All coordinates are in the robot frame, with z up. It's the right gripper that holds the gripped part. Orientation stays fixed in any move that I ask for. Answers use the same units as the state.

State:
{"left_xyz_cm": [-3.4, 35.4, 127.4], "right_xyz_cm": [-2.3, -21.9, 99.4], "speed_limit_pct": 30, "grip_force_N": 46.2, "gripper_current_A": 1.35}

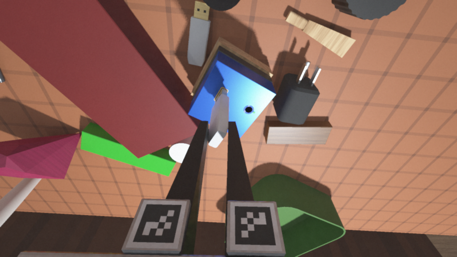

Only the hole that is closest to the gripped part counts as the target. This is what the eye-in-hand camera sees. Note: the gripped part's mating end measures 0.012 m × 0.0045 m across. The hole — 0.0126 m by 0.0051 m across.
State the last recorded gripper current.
1.35 A

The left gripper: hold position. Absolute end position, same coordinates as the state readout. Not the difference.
[-3.4, 35.4, 127.4]
